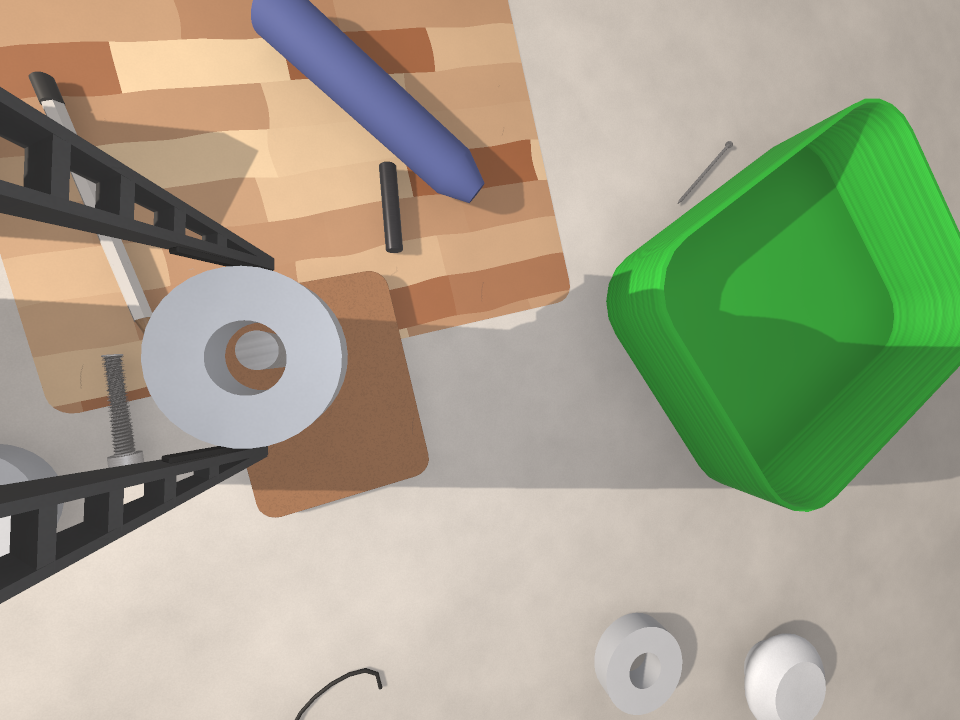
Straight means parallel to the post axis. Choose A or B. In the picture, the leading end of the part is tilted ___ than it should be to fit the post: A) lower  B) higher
B
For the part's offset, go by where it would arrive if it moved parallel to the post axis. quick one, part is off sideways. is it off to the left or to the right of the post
to the right
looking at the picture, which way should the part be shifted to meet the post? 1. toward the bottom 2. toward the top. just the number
2
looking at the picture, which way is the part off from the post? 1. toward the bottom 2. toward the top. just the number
1
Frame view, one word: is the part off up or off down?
down
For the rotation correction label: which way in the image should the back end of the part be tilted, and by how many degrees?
Right, 3°
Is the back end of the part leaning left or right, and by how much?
Left, 3°
